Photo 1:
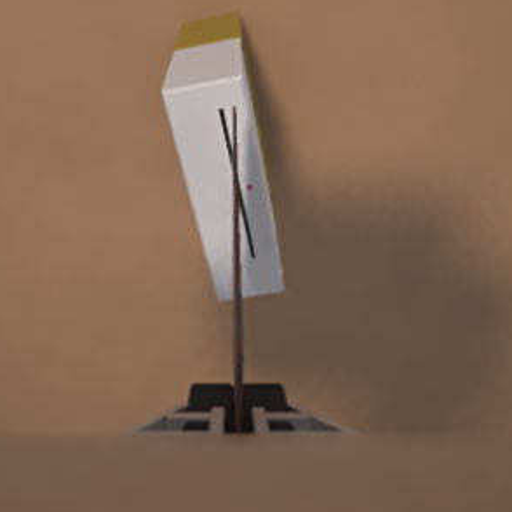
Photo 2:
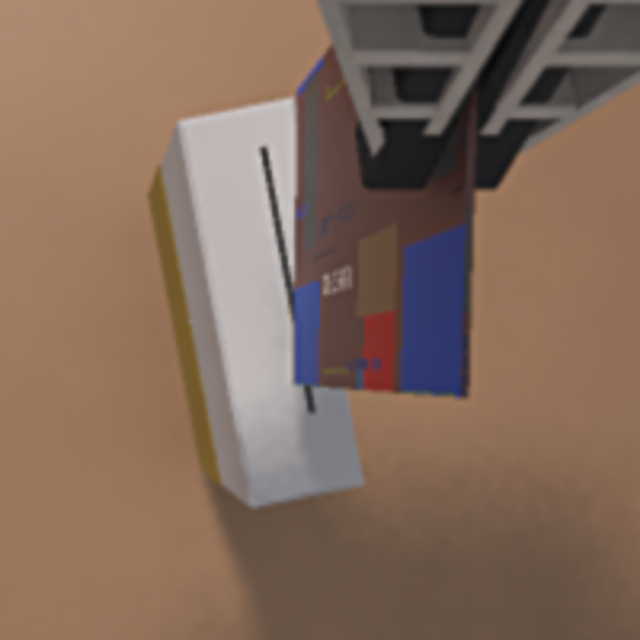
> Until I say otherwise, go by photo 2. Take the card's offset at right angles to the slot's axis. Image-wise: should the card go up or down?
Down
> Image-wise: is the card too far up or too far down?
Too far up
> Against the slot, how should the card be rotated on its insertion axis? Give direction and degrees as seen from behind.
Anticlockwise 11°
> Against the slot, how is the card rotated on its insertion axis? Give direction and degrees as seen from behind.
Clockwise 11°
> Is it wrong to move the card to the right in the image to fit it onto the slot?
No
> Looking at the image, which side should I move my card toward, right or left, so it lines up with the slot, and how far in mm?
Right, 1.5 mm
